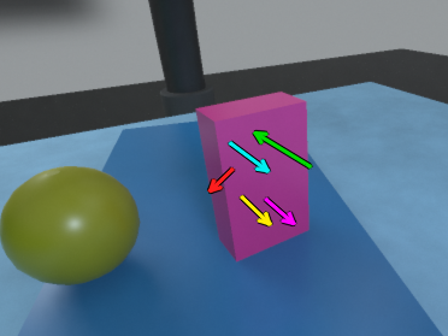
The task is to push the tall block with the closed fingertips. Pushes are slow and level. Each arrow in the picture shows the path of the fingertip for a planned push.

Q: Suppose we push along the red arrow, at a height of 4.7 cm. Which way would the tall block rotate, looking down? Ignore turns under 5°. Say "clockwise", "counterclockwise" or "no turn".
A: counterclockwise
